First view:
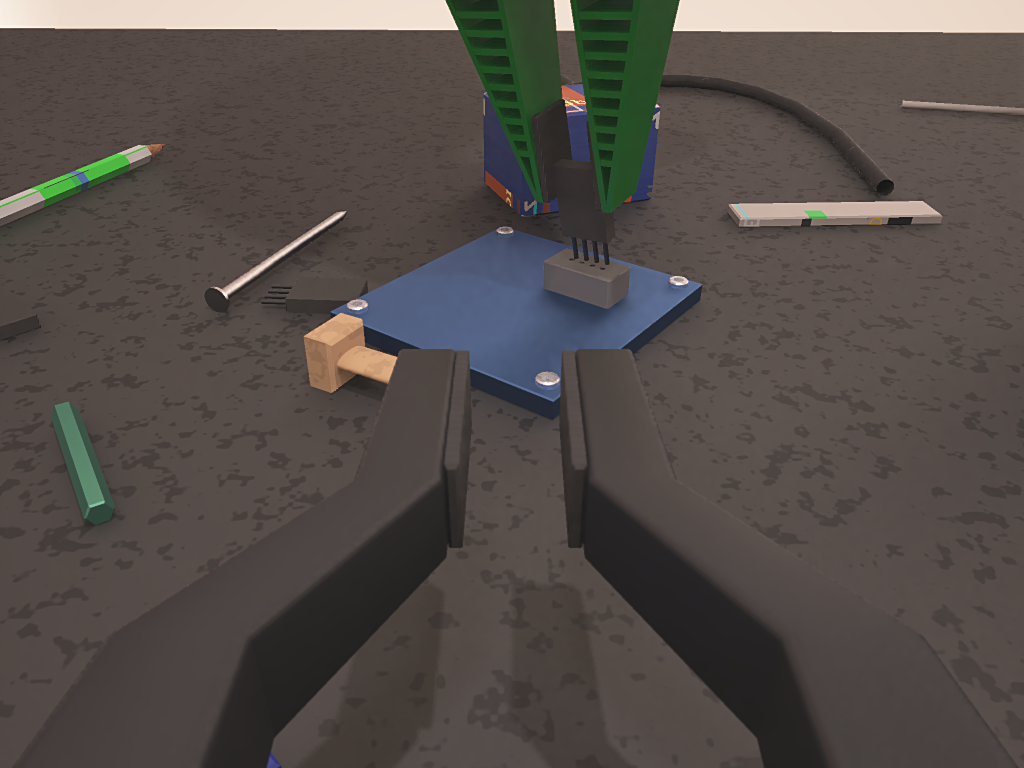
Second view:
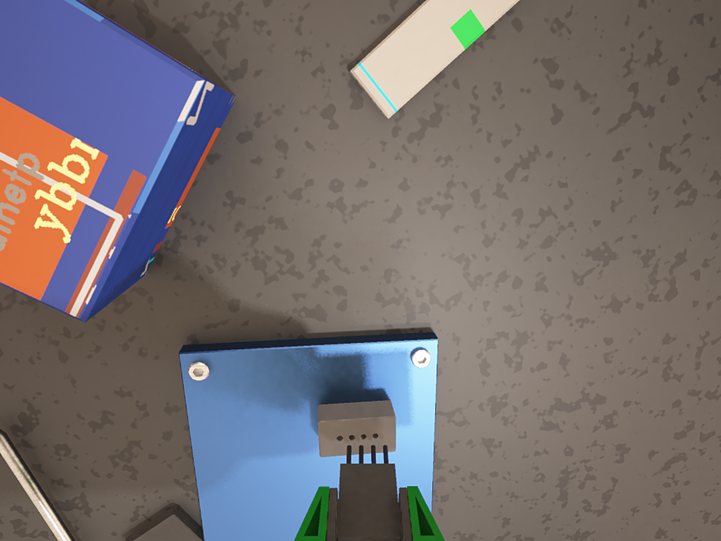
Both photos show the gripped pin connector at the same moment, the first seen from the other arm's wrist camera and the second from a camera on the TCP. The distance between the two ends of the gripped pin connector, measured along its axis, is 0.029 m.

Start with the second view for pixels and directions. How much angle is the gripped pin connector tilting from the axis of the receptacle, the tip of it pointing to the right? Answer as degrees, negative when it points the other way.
6
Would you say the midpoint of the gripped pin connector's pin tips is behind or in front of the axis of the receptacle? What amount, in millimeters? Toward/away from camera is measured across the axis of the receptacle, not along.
Behind, 2 mm
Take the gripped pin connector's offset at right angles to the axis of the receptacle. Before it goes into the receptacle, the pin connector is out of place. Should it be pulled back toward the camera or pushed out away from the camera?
Pulled back
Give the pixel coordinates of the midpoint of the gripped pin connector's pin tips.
(367, 446)
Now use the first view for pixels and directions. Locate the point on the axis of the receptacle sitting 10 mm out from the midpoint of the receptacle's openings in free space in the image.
(588, 231)
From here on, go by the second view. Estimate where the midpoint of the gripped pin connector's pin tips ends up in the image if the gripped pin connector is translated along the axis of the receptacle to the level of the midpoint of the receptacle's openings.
(366, 441)
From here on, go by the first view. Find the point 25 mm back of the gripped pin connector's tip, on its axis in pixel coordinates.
(581, 179)
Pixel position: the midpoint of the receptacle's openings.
(587, 263)
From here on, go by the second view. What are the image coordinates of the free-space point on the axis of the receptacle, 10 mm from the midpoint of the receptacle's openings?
(361, 460)
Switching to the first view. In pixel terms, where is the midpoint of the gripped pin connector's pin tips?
(591, 260)
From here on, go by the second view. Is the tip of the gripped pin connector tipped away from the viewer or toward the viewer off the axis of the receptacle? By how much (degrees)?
Toward, 8°
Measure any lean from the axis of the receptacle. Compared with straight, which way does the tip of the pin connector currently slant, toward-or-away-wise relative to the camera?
Toward the camera
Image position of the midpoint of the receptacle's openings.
(357, 437)
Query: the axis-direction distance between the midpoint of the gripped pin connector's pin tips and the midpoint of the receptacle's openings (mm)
2 mm
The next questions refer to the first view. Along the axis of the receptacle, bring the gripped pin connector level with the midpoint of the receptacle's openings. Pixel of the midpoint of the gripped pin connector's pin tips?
(591, 267)
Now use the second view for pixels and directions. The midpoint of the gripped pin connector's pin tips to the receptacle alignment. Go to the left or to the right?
Left
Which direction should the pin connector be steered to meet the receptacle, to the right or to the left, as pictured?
It should be steered to the left.
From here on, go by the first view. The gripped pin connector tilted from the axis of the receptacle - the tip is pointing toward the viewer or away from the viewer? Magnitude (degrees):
Away, 5°
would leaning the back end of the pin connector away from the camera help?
yes
